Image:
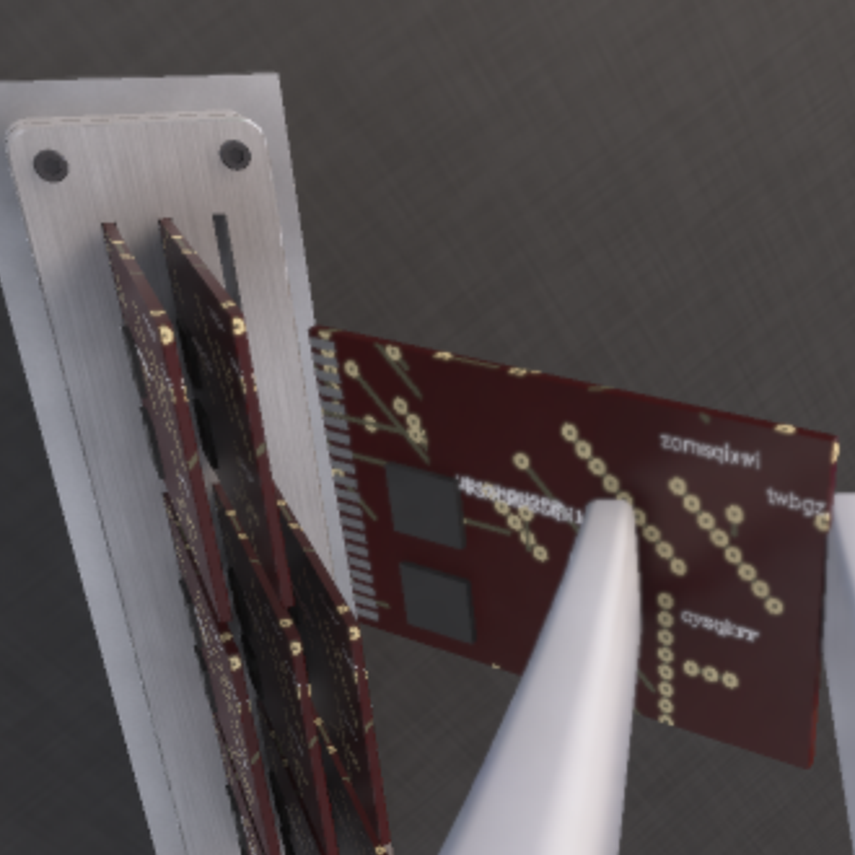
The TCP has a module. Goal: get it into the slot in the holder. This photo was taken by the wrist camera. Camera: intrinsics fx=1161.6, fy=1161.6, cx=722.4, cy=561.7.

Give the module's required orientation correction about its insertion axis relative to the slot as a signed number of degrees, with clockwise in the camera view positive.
2°

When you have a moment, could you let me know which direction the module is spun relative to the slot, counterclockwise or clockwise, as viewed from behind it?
Counterclockwise
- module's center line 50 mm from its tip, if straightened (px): (473, 675)

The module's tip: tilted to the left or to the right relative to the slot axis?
left

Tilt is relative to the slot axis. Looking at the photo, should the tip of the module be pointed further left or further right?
It should be pointed further right.
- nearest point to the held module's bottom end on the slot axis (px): (348, 485)

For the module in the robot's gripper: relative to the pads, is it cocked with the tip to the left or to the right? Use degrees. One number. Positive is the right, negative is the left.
-64
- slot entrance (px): (241, 338)
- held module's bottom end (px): (337, 483)
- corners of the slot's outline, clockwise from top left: (211, 214), (225, 213), (267, 449), (254, 451)
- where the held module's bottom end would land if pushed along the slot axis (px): (232, 335)
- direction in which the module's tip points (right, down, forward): [-0.90, -0.24, 0.36]
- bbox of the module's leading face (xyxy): [306, 325, 364, 620]
